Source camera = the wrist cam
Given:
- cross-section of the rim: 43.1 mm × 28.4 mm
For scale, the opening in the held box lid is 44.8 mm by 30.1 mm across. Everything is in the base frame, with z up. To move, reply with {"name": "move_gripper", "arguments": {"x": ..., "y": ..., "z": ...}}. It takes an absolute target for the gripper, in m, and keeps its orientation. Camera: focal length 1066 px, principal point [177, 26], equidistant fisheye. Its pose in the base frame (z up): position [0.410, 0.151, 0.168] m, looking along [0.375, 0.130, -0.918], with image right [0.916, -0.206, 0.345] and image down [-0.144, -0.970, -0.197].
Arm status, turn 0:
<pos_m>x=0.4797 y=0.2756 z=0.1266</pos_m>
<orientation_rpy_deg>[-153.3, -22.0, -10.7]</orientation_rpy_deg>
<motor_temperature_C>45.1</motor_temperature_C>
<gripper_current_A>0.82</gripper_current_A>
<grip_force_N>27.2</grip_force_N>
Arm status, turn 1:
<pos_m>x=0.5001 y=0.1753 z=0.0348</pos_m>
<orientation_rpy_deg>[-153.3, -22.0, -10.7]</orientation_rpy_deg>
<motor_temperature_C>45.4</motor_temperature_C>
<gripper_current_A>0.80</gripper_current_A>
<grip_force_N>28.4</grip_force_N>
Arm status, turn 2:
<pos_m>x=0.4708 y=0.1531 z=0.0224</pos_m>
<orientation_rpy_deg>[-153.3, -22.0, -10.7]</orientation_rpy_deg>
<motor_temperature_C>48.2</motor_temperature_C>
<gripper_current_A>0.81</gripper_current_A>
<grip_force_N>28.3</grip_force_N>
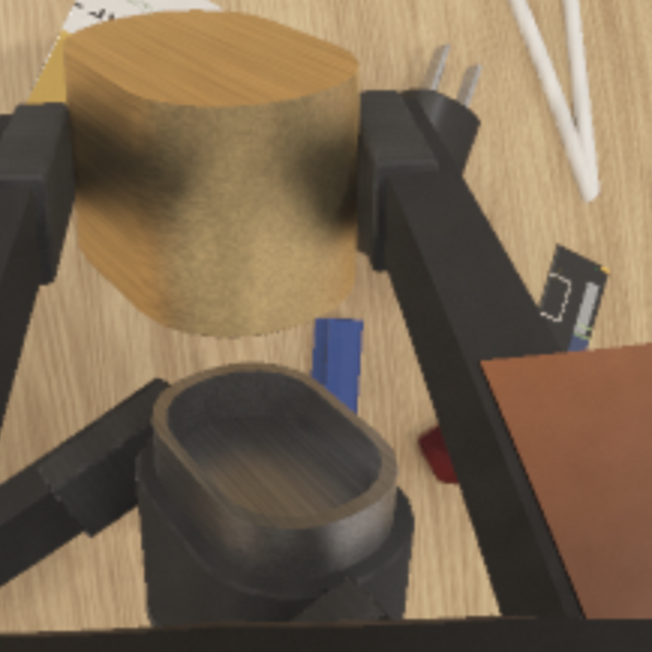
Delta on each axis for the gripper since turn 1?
x=-0.0293 y=-0.0222 z=-0.0124

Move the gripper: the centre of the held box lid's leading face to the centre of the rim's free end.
{"name": "move_gripper", "arguments": {"x": 0.4731, "y": 0.1243, "z": 0.0249}}

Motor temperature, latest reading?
48.2 C
